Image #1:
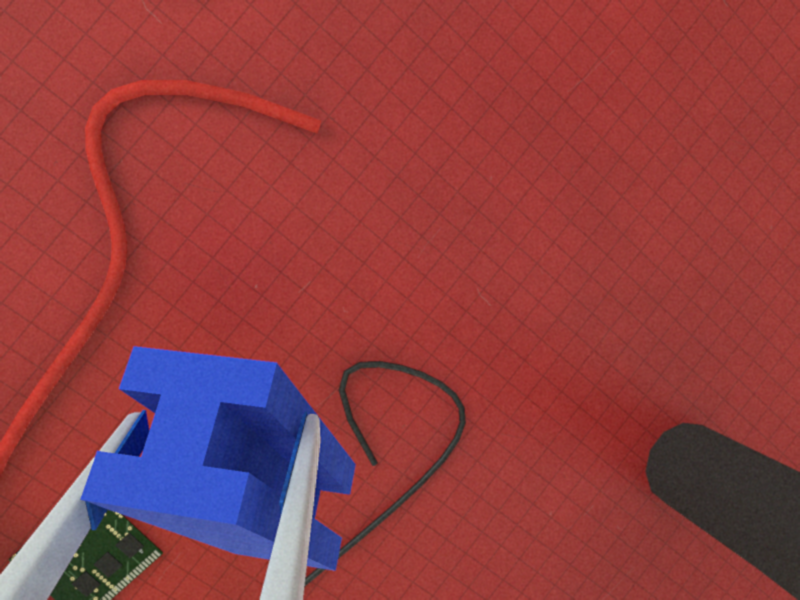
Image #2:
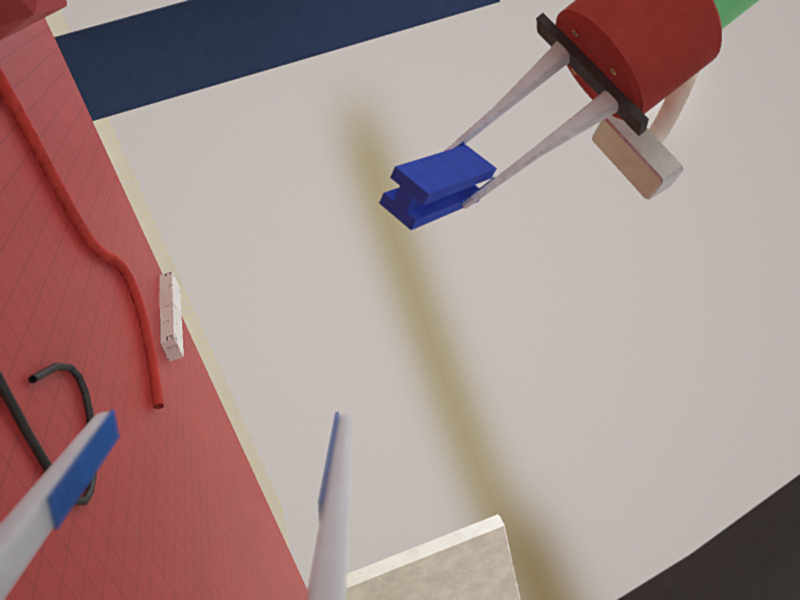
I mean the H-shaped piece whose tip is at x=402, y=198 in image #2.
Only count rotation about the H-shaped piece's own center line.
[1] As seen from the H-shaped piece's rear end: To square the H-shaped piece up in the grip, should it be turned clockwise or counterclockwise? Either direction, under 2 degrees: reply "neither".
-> Counterclockwise

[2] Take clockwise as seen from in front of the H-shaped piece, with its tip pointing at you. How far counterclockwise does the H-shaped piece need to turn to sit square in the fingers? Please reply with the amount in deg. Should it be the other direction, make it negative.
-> -8

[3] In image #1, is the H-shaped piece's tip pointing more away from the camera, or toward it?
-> Away

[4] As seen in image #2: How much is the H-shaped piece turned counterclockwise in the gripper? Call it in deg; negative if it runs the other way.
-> 8
